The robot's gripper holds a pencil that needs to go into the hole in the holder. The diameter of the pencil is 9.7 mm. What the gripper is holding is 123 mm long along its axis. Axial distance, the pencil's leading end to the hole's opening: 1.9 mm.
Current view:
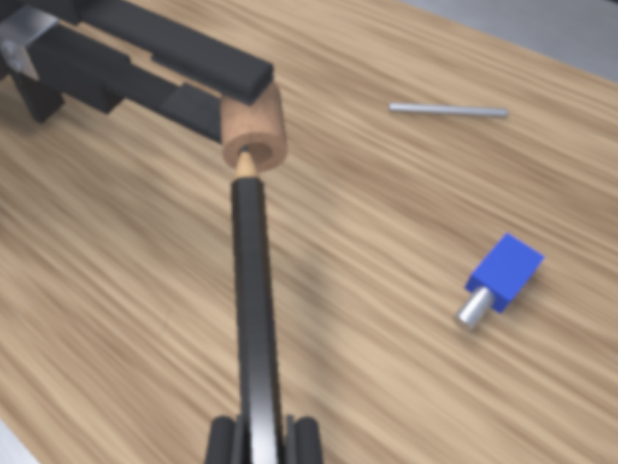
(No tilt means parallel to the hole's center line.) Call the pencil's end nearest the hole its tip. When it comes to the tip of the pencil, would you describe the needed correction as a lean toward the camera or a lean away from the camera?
Away
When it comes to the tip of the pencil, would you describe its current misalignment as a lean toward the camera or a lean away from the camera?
Toward
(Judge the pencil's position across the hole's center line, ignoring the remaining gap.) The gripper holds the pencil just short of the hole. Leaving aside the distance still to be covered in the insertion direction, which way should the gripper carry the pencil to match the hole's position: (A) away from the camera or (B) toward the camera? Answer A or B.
A
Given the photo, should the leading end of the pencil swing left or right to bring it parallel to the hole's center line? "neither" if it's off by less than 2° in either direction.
neither
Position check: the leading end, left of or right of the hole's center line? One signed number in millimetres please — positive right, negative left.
-3.0
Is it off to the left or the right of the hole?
left
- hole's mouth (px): (255, 153)
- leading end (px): (244, 145)
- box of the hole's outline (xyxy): [237, 142, 272, 164]
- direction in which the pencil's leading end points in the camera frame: [-0.08, -0.90, 0.42]
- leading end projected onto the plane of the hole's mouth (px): (244, 140)
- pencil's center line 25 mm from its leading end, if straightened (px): (250, 218)
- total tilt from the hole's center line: 7°
